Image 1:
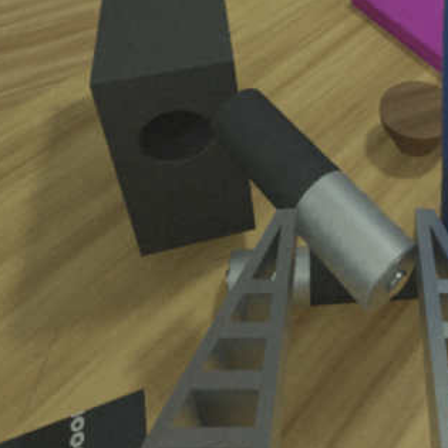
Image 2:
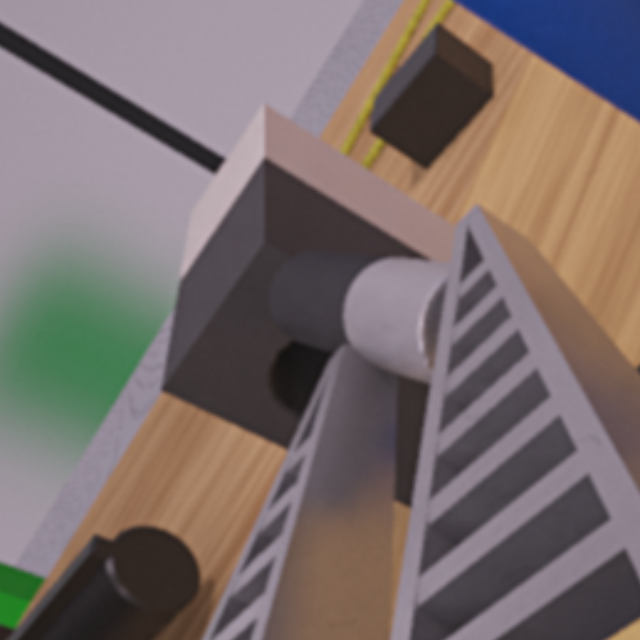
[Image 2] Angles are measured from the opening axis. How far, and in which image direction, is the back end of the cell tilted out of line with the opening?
20° to the right
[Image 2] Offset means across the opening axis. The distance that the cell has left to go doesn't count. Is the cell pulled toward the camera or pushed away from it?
pulled
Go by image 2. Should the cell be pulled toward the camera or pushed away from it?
pushed
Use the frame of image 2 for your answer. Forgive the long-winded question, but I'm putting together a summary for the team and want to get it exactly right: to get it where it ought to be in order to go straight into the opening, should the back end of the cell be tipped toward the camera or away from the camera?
Away
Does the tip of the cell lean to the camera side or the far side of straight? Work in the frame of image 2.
It leans to the far side, by 20°.
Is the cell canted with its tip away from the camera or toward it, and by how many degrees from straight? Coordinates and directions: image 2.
Tip away from the camera, 20°
